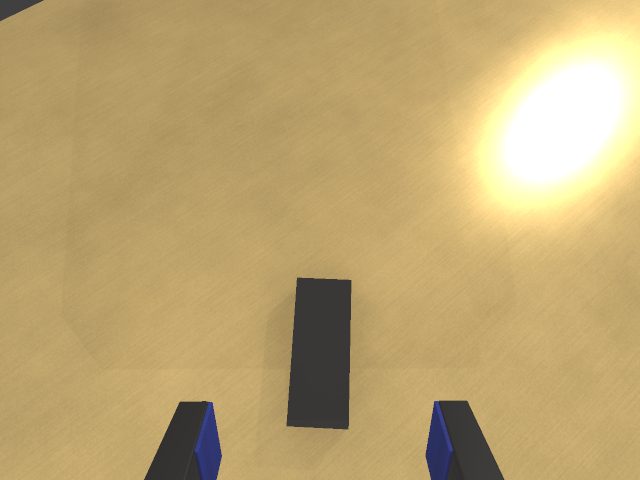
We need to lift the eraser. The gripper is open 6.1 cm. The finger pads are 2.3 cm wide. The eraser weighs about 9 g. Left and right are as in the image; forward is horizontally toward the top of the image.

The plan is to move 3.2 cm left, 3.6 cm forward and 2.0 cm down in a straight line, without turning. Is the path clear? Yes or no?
No
